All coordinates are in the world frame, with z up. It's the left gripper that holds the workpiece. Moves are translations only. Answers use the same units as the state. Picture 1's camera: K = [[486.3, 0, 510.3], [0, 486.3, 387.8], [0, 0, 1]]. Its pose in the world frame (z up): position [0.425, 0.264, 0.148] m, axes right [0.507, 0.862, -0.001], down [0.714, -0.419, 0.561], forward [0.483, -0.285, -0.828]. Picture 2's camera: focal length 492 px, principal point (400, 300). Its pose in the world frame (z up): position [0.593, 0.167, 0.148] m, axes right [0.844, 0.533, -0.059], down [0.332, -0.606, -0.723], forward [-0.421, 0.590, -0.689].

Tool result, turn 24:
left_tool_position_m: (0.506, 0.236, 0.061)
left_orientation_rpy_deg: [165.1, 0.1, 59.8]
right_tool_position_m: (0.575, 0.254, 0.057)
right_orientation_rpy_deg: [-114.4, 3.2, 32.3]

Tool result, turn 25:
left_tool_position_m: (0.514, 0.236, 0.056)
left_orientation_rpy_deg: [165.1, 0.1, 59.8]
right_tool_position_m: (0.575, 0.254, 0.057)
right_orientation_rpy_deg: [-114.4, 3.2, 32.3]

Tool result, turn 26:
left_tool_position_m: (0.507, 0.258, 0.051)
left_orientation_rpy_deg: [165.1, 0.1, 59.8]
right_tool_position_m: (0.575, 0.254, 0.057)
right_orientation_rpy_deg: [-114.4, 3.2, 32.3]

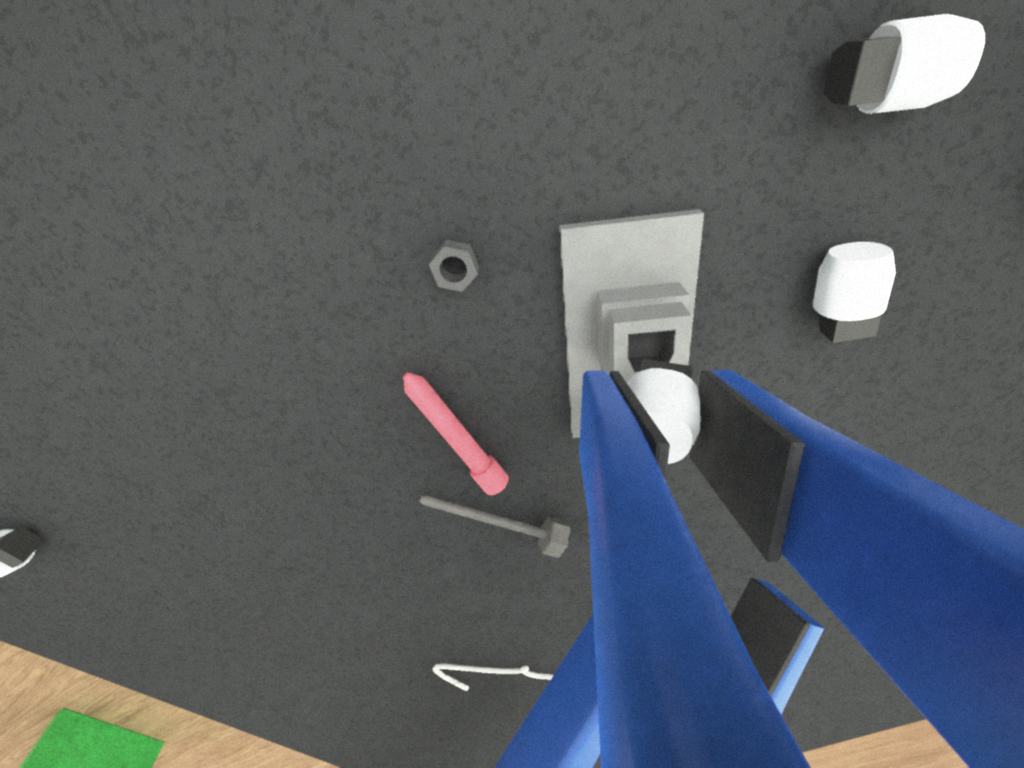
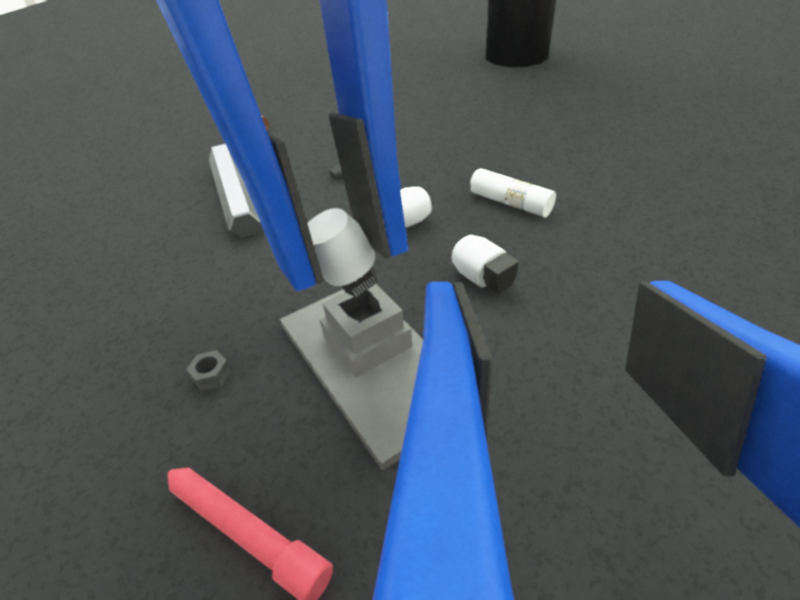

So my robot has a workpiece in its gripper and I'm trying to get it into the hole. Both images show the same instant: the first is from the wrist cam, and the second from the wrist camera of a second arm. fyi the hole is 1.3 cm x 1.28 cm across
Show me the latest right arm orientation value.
[-114.4, 3.2, 32.3]
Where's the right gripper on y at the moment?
0.254
